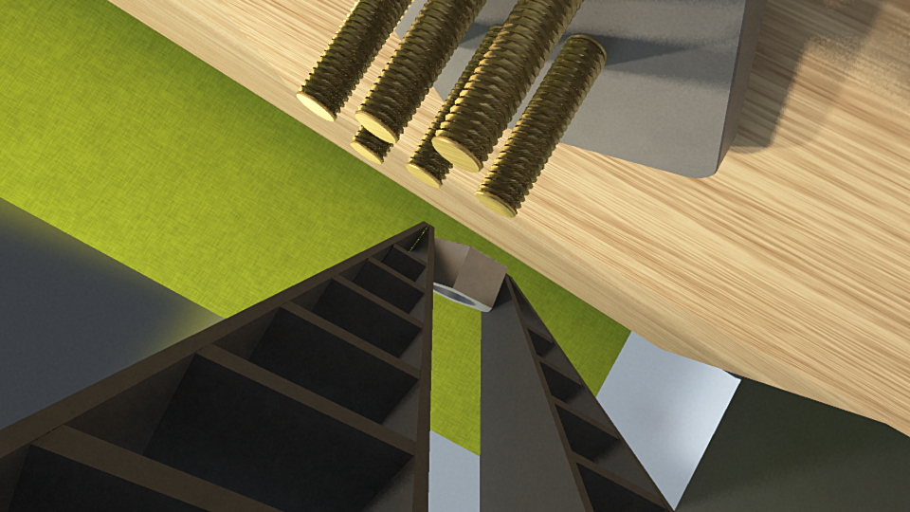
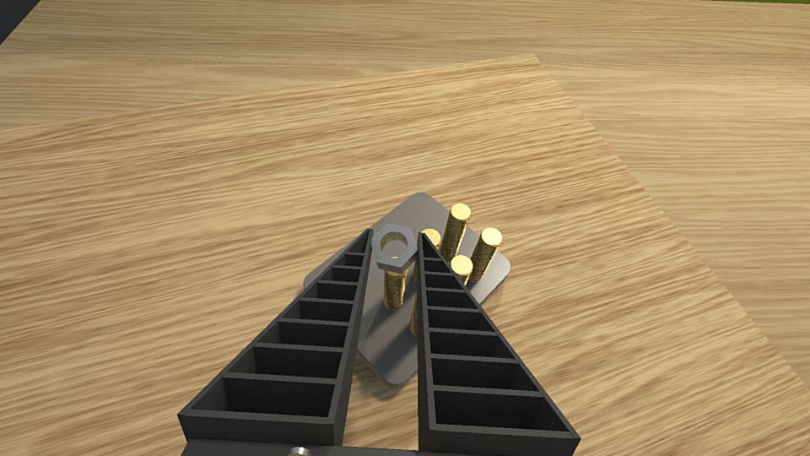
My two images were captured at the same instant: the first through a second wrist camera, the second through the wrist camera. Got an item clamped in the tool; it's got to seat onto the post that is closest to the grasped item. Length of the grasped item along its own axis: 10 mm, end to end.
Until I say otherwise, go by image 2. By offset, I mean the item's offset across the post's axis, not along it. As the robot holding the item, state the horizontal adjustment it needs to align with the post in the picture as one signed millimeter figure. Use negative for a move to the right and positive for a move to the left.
-1 mm

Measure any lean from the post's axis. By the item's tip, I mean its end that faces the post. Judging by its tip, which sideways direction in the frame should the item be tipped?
Left

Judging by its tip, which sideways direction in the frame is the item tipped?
Right

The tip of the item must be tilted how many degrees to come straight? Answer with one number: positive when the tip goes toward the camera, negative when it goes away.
+9°

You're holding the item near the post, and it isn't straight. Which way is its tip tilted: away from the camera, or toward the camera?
away
